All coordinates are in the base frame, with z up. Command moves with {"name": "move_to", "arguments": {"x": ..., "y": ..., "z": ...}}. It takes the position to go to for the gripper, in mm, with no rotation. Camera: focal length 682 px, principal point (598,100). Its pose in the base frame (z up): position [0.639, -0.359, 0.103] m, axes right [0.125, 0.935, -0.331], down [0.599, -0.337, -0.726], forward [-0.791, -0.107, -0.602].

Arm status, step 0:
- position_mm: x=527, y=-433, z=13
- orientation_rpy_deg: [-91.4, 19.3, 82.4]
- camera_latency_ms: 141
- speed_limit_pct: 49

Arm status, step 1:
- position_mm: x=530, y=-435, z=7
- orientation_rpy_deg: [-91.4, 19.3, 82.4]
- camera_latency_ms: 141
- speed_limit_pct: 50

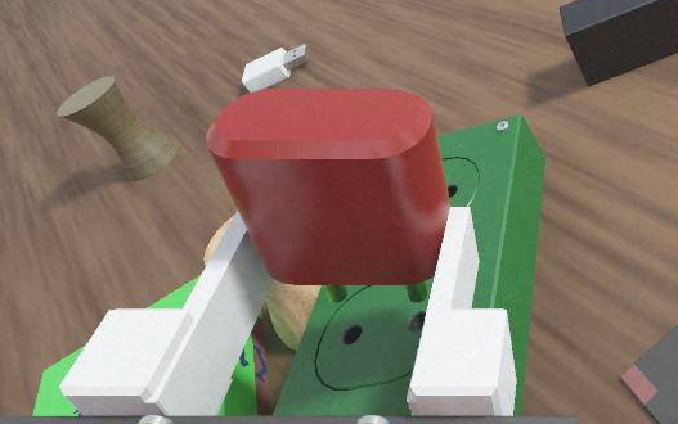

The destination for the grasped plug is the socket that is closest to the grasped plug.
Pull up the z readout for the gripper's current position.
7 mm

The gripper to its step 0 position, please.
{"name": "move_to", "arguments": {"x": 527, "y": -433, "z": 13}}

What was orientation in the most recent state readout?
[-91.4, 19.3, 82.4]

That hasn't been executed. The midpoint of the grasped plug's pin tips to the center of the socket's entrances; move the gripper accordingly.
{"name": "move_to", "arguments": {"x": 529, "y": -441, "z": -6}}
